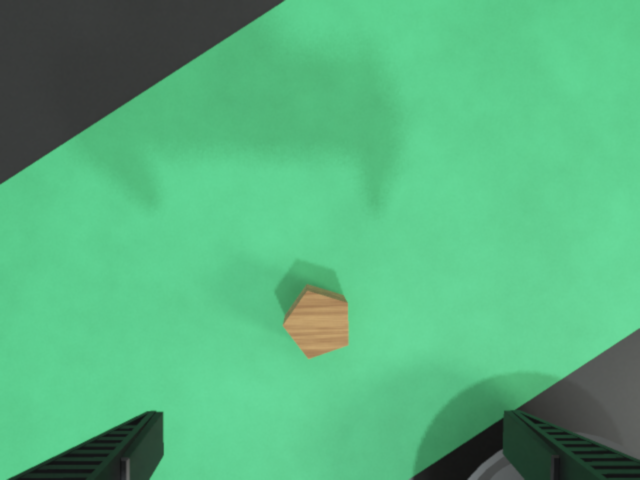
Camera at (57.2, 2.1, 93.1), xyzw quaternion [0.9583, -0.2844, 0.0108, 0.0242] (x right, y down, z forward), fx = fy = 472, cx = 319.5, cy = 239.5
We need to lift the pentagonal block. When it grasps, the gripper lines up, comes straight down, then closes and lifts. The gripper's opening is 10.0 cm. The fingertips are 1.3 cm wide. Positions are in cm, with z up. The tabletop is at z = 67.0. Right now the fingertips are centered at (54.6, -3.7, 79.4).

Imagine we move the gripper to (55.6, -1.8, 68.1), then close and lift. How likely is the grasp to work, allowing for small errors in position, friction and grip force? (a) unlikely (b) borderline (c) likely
c
